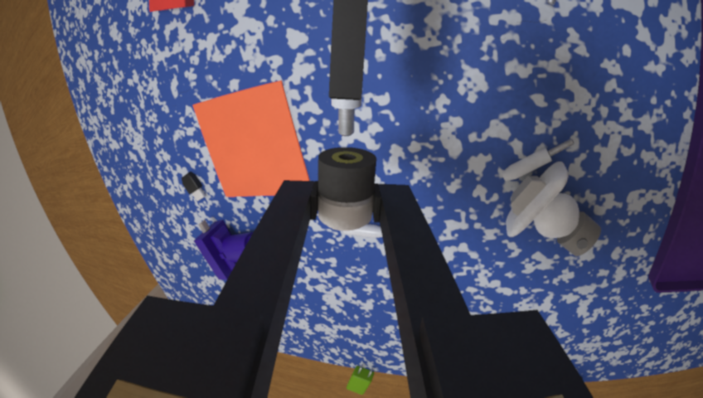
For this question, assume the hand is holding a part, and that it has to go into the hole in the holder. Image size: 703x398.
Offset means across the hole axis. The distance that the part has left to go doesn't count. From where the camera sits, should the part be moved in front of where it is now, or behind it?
in front
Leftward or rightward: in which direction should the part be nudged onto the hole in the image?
Rightward
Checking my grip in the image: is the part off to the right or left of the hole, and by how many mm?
Left, 0.7 mm
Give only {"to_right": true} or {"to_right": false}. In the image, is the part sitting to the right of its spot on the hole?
{"to_right": false}
